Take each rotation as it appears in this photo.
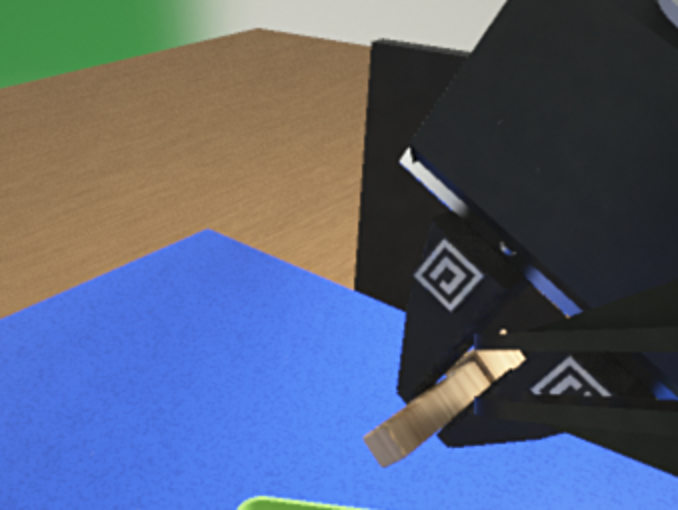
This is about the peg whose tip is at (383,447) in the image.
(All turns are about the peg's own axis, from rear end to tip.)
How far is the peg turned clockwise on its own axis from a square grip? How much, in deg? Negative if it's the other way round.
11.9
